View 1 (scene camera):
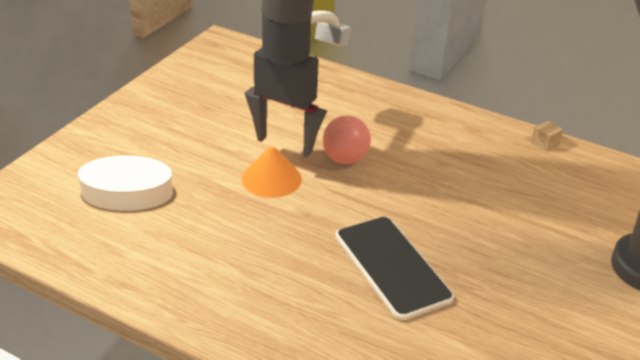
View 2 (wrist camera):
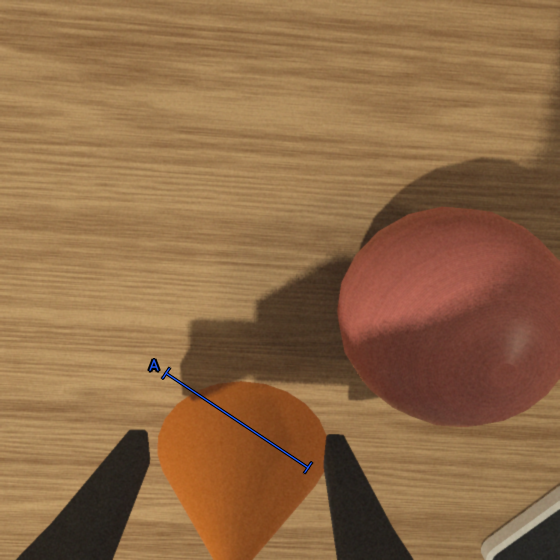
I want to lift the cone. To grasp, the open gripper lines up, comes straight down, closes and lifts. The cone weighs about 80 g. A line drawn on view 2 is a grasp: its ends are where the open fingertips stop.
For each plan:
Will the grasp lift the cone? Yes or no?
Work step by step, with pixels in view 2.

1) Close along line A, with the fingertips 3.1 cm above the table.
Open fingertips: [166, 373] and [308, 467]
Way in: clear.
Between the pads: nothing. They close 1.1 cm to the side of it.
Answer: No
